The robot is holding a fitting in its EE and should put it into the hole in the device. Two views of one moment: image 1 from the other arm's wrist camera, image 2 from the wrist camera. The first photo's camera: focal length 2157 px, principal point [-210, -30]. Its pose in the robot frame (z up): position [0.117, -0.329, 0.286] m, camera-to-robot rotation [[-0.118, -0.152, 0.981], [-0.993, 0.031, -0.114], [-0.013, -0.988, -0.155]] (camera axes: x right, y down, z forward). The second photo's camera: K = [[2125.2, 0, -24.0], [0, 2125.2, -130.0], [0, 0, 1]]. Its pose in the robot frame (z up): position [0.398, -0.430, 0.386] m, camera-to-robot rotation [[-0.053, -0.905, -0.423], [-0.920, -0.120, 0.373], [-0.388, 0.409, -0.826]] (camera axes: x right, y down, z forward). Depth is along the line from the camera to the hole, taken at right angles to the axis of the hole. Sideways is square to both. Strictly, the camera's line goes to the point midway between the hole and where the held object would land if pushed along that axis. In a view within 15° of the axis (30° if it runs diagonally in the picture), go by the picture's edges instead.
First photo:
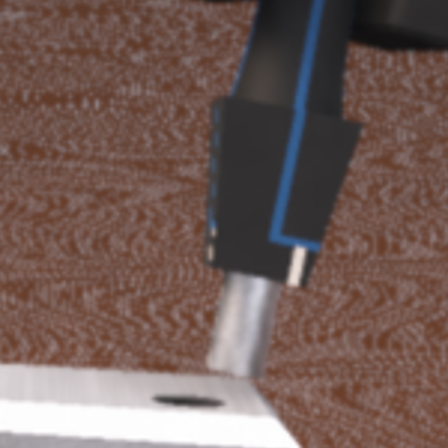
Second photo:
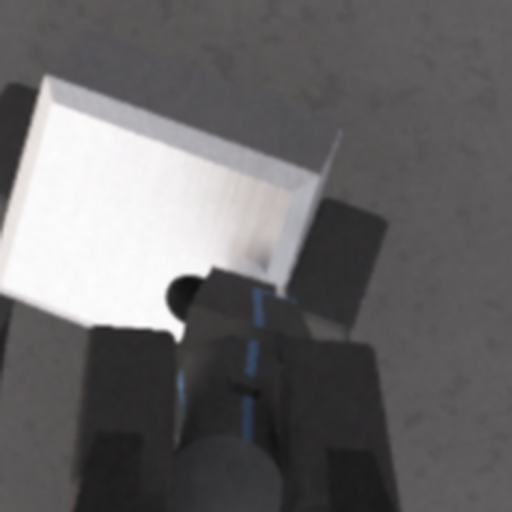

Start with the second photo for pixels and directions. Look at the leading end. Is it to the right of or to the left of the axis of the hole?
Right

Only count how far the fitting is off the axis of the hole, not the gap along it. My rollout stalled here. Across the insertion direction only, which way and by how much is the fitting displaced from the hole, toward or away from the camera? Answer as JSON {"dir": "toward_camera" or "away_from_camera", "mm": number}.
{"dir": "toward_camera", "mm": 5.4}

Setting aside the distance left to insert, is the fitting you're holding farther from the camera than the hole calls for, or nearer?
Nearer

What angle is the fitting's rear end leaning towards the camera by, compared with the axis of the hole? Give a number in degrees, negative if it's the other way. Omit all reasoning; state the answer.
5

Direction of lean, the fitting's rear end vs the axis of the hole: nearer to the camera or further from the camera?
Nearer

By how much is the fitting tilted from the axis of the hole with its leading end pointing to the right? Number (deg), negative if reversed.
-8

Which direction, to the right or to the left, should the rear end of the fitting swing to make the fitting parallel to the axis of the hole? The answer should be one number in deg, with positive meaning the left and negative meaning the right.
8
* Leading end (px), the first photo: [234, 373]
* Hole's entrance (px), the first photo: [188, 401]
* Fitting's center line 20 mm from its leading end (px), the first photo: [281, 128]
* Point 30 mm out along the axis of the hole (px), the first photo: [202, 16]
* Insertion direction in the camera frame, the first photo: [-0.04, 1.00, -0.04]
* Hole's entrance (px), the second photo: [193, 300]
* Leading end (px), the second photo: [241, 279]
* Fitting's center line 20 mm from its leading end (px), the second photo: [233, 378]
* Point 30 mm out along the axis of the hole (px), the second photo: [112, 455]
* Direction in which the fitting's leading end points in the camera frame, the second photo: [0.16, -0.24, 0.96]
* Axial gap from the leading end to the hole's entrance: 1.7 mm
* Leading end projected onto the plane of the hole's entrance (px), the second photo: [245, 272]
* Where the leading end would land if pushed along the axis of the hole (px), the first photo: [234, 394]

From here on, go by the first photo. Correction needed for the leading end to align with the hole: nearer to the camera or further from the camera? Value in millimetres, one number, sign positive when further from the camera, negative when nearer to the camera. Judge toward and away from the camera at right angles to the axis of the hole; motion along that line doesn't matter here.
-5.2

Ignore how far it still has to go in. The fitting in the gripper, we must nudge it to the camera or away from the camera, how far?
To the camera, 5.2 mm.

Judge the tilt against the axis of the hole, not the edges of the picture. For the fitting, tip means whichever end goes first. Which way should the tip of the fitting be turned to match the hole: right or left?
Right
